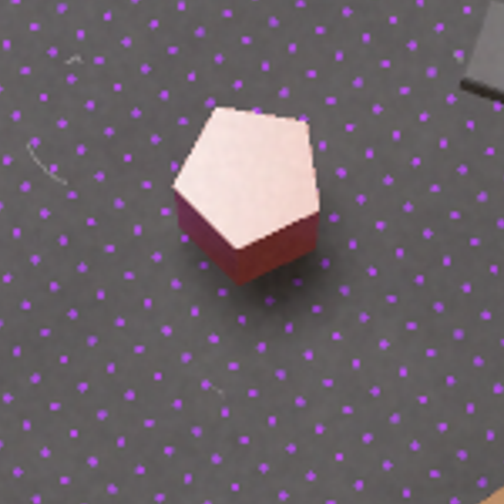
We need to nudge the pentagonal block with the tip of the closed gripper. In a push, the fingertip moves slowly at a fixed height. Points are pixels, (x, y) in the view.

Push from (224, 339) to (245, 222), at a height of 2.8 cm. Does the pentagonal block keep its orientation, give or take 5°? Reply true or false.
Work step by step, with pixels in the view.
In the view, it goes mostly up.
The center of mass is at (250, 195). Projected to the push's height, it's at (250, 187).
The push's line passes through the center of mass.
Pushing up, through the center of mass, slides it with almost no turn.
Answer: true
